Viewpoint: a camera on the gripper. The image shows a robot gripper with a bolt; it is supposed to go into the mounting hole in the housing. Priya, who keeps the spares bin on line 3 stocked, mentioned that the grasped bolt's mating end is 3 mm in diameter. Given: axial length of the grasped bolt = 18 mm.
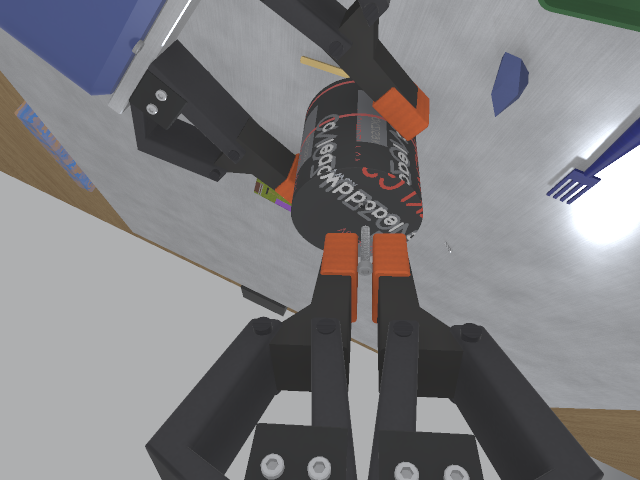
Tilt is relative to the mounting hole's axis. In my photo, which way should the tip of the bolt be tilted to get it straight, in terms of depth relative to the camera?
Toward the camera
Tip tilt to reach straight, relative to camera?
2° toward the camera.
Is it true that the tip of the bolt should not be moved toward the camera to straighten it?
No
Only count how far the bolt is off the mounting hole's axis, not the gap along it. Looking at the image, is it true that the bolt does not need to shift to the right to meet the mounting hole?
Yes
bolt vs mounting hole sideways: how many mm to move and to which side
0.8 mm, left
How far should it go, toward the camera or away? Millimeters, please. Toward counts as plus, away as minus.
+2.2 mm
